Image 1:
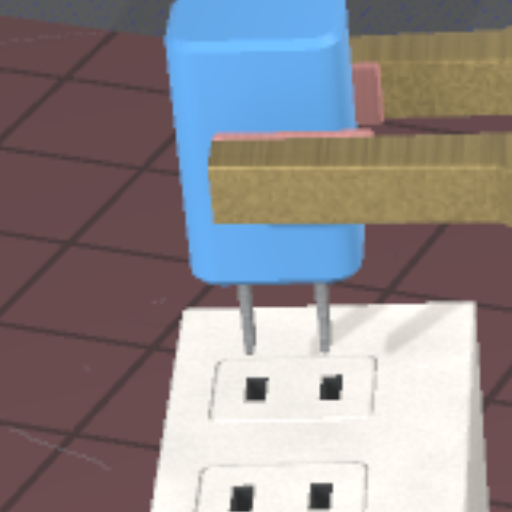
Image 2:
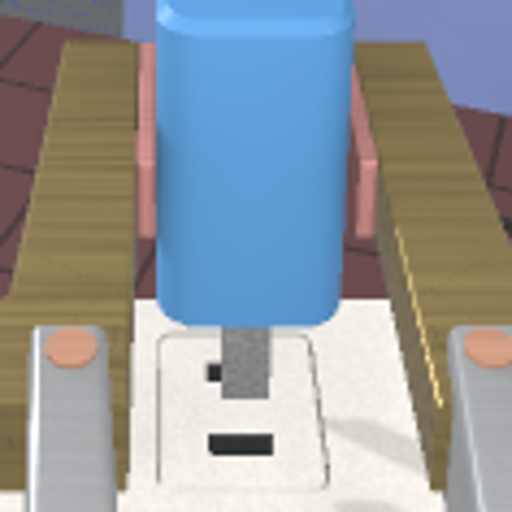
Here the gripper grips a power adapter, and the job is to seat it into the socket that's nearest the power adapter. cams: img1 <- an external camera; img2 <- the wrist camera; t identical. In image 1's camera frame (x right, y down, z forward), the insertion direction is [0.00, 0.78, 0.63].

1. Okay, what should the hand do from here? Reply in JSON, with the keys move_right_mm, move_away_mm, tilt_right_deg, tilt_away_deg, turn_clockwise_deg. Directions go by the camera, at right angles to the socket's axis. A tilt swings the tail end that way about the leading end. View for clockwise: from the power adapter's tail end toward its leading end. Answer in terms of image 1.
{"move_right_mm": 0.1, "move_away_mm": -0.3, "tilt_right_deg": 0, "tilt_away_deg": 0, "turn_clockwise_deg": 0}
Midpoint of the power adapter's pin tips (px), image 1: x=288, y=345
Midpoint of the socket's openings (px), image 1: x=293, y=388
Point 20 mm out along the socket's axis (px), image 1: x=283, y=282
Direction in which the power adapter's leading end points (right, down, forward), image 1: [0.00, 0.78, 0.63]
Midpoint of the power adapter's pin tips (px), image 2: x=242, y=359
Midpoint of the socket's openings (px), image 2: x=238, y=406
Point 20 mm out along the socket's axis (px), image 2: x=241, y=287
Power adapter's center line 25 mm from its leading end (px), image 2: x=245, y=204
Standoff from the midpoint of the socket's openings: 7.9 mm
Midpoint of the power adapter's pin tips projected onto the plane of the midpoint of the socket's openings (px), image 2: x=241, y=405
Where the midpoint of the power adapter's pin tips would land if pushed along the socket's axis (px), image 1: x=292, y=387
